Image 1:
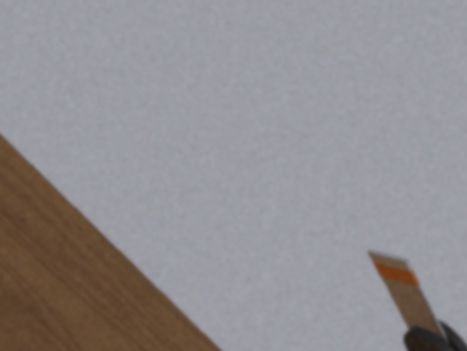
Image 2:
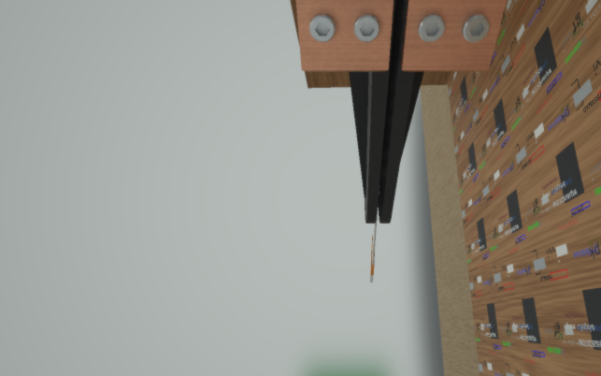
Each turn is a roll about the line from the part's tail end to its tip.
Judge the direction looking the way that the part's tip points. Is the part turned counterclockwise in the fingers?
No
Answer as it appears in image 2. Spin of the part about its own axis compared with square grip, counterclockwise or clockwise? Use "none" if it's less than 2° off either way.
Clockwise
